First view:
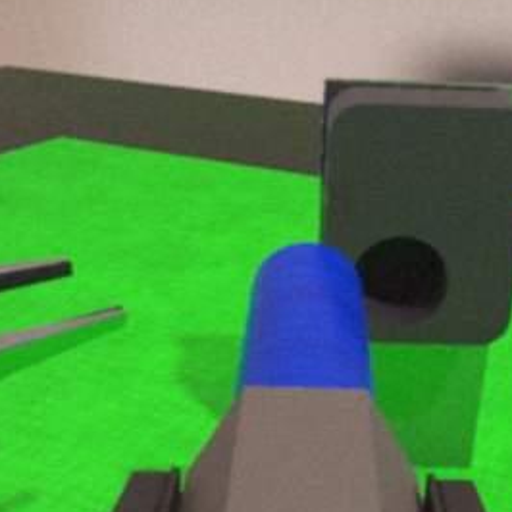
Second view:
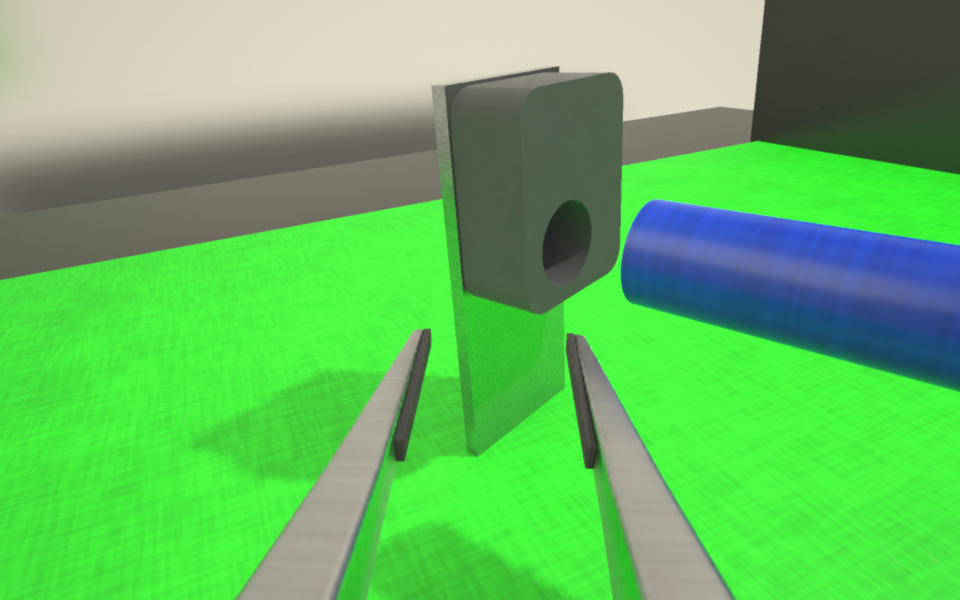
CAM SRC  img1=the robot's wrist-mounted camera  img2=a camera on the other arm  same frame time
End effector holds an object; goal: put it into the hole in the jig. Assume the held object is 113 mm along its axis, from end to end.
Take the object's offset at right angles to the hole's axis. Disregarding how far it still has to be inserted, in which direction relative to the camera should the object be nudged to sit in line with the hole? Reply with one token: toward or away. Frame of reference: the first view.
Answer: away
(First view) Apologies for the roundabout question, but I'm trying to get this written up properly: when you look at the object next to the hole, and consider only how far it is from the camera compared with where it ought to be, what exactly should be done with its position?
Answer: Move it farther from the camera
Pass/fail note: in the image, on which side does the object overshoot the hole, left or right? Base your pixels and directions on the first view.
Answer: Left
